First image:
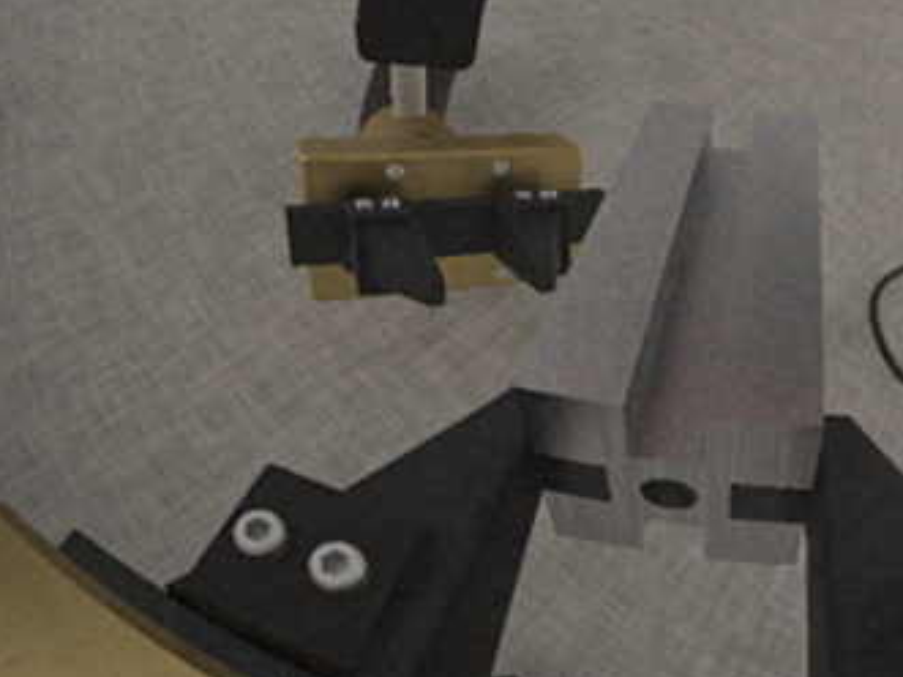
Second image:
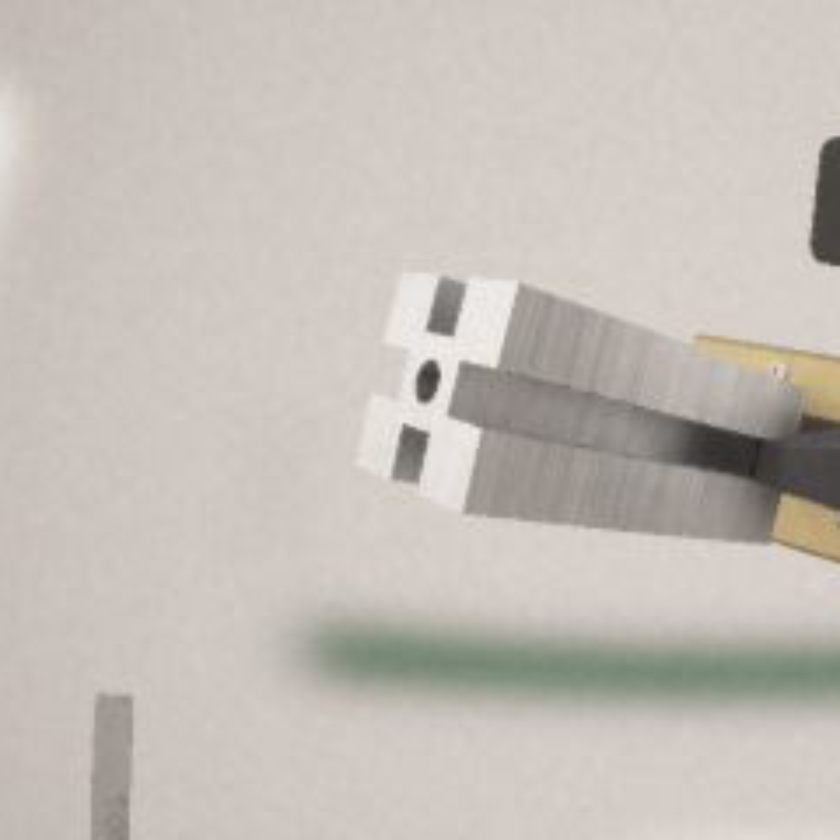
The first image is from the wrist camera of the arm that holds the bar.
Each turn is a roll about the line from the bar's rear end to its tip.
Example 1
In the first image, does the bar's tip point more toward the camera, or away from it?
away
